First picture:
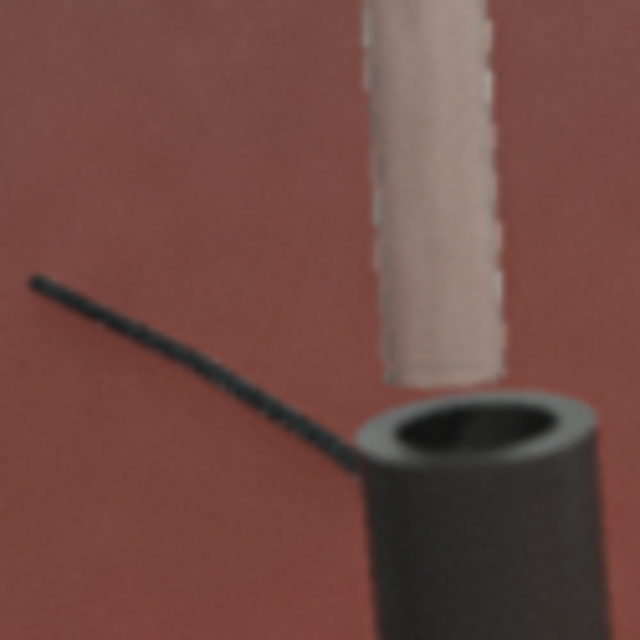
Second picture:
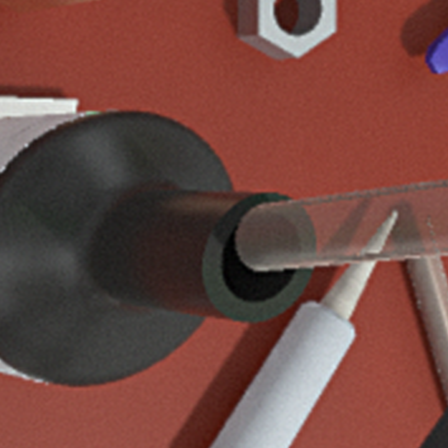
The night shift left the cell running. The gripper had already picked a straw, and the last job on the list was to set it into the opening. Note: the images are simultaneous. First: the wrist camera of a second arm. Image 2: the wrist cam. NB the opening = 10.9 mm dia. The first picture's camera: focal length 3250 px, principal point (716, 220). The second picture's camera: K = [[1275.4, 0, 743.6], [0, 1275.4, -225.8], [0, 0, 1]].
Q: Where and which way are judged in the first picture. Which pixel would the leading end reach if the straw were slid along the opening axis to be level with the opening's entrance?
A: (448, 418)
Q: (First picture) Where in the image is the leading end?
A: (444, 375)
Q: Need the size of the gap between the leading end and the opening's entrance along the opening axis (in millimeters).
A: 3 mm
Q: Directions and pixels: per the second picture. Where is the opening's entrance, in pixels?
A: (261, 256)
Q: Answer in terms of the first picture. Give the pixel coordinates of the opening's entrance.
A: (476, 427)
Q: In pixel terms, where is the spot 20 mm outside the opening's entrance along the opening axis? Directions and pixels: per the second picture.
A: (349, 264)
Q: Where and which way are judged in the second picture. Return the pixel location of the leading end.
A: (265, 236)
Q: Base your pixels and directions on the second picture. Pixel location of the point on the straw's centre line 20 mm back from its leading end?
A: (362, 226)
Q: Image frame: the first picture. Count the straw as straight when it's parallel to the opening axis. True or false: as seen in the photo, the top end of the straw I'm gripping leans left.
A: False
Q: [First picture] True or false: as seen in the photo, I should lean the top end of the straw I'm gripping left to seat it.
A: True
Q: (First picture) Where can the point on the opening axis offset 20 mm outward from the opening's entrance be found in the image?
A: (450, 126)
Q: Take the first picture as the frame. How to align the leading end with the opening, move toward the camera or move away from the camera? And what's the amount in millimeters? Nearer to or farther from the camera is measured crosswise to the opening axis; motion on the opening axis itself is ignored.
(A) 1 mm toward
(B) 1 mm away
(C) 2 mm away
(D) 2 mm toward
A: D
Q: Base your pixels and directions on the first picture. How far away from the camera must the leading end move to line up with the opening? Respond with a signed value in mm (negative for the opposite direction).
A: -2
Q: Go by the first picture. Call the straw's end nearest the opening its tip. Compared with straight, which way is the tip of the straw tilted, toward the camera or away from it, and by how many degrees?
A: Toward the camera, 5°
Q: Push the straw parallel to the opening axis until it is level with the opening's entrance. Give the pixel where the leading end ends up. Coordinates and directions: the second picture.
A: (252, 236)
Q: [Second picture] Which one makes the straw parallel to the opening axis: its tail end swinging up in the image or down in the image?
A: Down
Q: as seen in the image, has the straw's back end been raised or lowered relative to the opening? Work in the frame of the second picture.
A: it's been raised.
